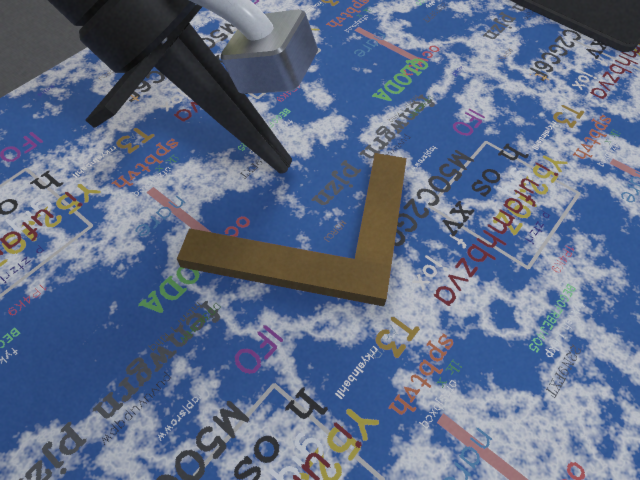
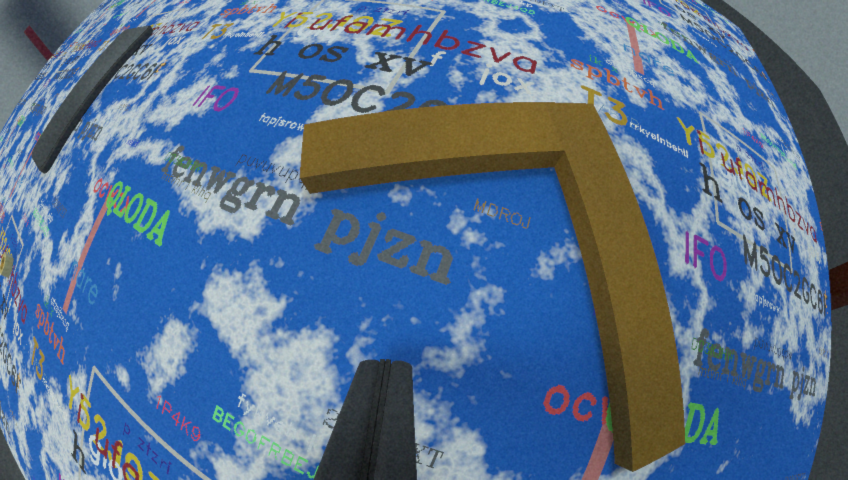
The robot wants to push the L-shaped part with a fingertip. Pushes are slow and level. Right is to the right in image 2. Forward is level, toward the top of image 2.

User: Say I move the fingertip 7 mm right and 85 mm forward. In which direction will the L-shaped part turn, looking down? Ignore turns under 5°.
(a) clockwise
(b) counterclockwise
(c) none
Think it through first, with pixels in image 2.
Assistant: The push goes from (386, 366) to (416, 111).
In image 2, it goes mostly up.
The center of mass is at (547, 213).
The push's line passes left of the center of mass.
Pushing up, left of the center of mass, turns it clockwise.
Answer: a
